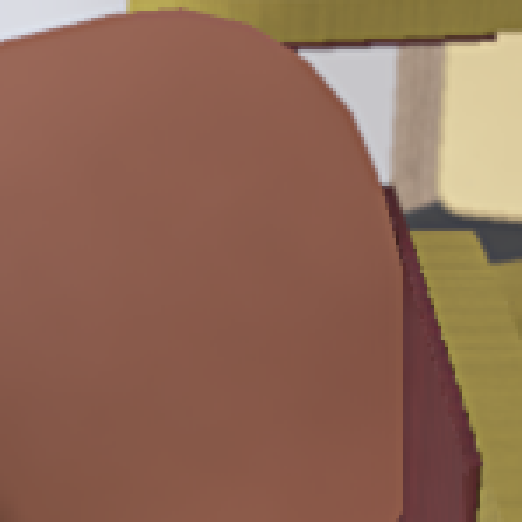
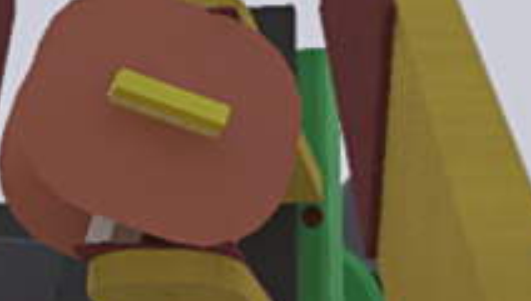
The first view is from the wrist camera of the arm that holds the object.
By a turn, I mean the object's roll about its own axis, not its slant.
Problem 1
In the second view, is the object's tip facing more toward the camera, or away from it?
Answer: Toward
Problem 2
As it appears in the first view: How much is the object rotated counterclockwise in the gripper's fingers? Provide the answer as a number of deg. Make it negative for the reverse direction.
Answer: 14
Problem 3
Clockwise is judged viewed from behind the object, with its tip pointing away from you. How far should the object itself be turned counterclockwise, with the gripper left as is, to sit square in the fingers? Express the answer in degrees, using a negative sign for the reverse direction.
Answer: -14
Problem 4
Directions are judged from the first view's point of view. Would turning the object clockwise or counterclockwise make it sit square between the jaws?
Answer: Clockwise
